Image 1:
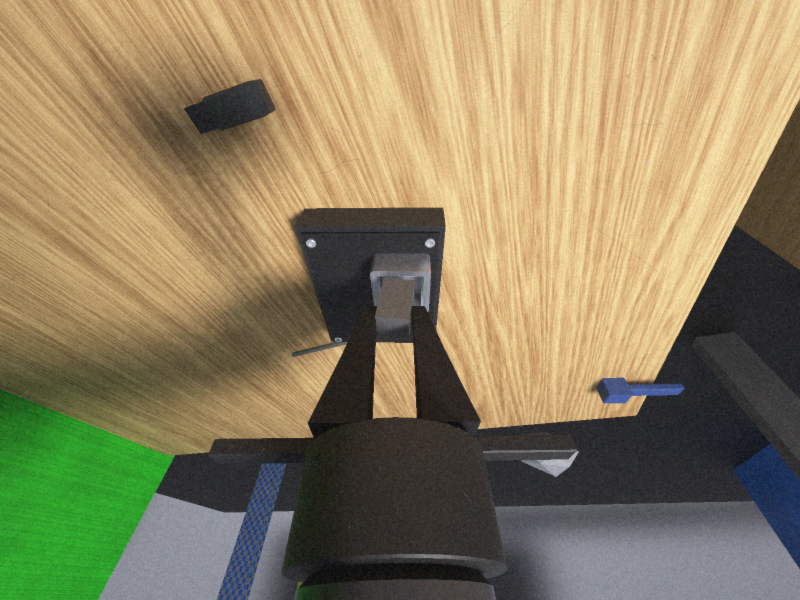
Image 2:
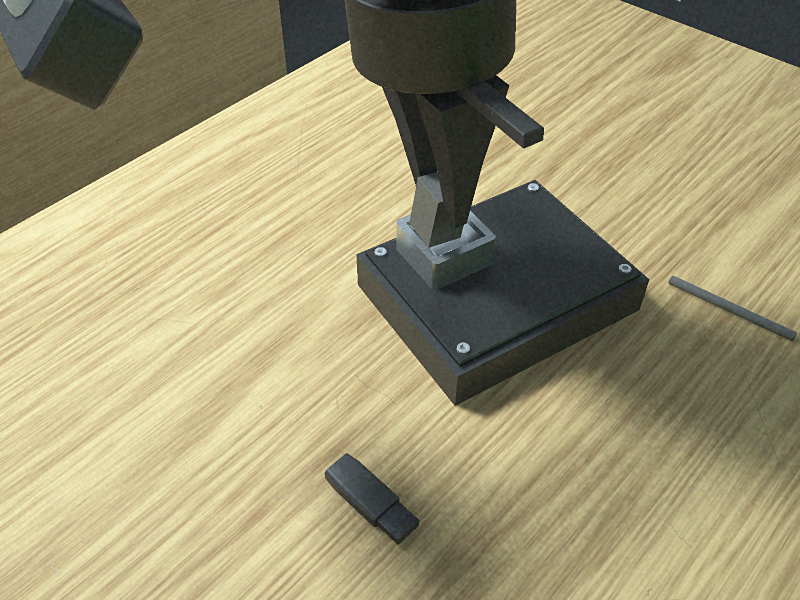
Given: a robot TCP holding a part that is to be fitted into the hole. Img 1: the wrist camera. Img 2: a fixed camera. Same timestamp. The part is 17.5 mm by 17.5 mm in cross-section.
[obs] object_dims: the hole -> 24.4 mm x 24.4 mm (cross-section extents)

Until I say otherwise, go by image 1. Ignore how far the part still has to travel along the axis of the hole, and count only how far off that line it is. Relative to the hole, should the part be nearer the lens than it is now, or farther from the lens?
Farther
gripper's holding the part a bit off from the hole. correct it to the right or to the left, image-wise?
to the right
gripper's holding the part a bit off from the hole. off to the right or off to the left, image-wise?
to the left
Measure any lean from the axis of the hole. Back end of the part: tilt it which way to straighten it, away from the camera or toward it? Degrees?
Toward the camera, 6°
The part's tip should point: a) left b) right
a
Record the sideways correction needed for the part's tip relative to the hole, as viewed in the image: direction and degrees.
Left, 5°
